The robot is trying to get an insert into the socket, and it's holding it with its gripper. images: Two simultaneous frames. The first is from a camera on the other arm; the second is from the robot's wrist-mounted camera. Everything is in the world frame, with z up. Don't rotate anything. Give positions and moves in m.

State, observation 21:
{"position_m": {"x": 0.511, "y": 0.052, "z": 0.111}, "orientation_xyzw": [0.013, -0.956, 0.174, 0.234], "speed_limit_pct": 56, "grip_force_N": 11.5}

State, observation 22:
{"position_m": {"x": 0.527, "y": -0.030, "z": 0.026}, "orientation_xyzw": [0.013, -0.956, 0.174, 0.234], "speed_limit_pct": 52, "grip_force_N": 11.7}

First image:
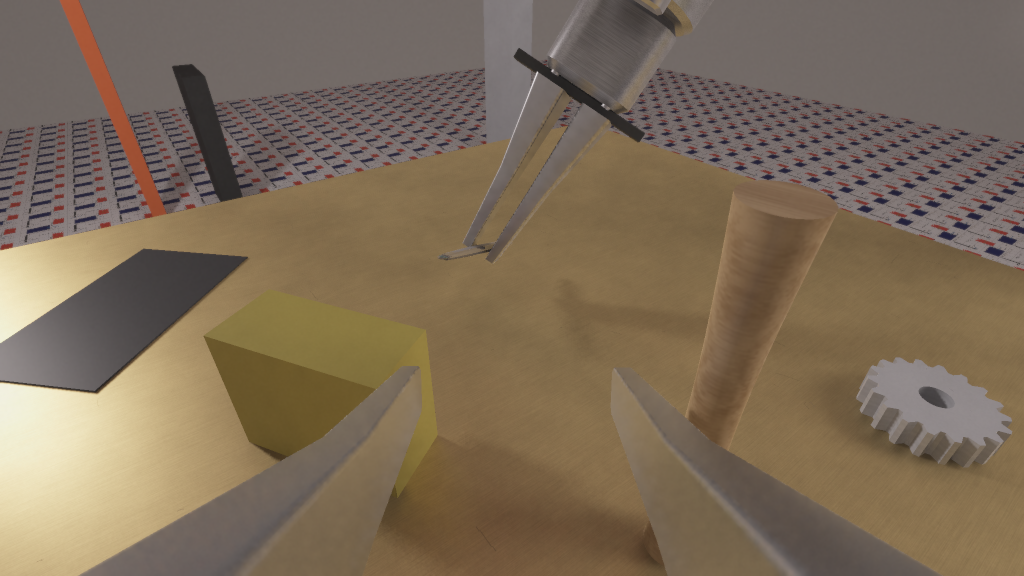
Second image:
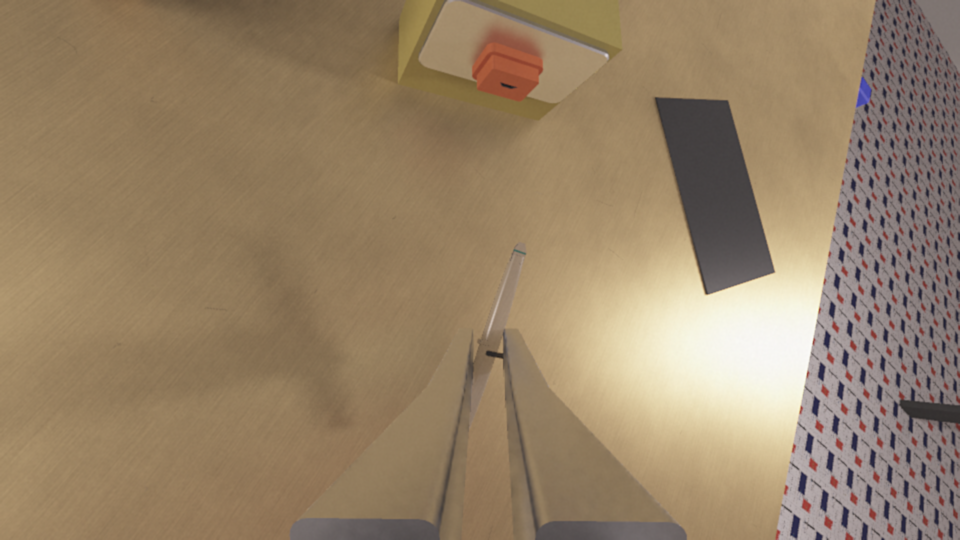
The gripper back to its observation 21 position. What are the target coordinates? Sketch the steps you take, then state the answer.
Now at {"x": 0.527, "y": -0.030, "z": 0.026}
Move by {"x": -0.016, "y": 0.082, "z": 0.085}
x: 0.527 - 0.016 = 0.511
y: -0.030 + 0.082 = 0.052
z: 0.026 + 0.085 = 0.111
So: {"x": 0.511, "y": 0.052, "z": 0.111}
